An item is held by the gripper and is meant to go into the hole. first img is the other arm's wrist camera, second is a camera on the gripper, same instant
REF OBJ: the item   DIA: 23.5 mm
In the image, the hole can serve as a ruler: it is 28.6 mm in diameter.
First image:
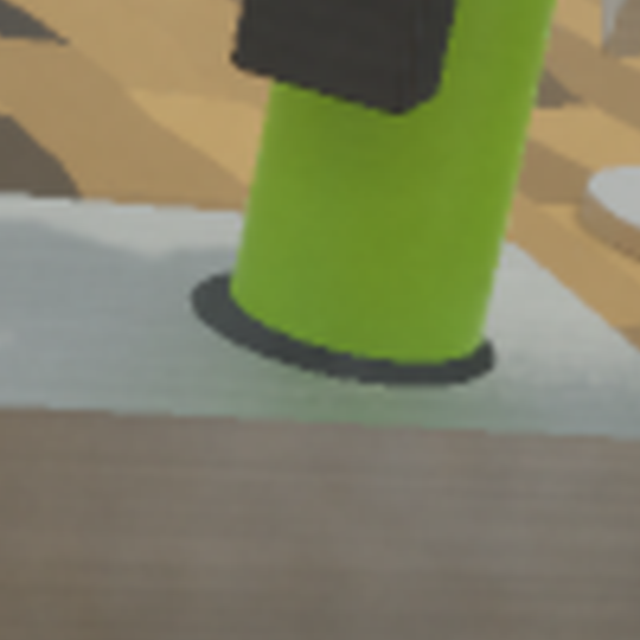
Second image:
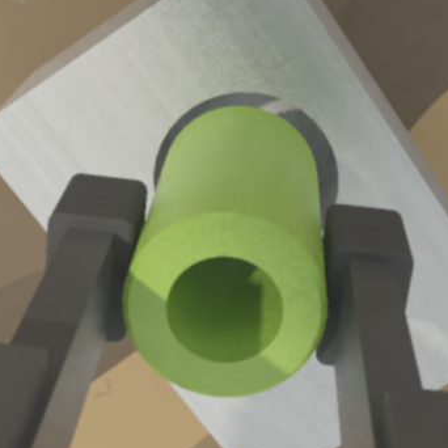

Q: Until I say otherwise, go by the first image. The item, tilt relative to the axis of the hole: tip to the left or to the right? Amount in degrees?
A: 0°
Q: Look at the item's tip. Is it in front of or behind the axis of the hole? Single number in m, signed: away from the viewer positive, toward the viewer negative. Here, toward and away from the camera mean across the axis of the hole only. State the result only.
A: +0.001
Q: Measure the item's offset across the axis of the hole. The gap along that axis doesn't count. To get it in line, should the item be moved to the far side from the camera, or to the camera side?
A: To the camera side, 1 mm.
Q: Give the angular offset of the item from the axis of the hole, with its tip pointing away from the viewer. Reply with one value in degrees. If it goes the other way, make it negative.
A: 0
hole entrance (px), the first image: (343, 325)
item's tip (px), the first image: (356, 311)
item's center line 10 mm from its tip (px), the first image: (377, 208)
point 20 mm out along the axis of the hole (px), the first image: (385, 118)
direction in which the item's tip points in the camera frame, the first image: [-0.18, 0.96, 0.22]
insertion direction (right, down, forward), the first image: [-0.18, 0.96, 0.22]
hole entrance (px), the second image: (246, 182)
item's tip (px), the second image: (240, 180)
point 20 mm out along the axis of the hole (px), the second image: (241, 229)
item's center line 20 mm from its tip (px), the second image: (234, 227)
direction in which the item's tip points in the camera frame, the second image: [-0.02, -0.39, 0.92]
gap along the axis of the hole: 0.001 m
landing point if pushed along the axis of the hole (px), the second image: (240, 178)
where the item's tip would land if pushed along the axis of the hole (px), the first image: (353, 325)
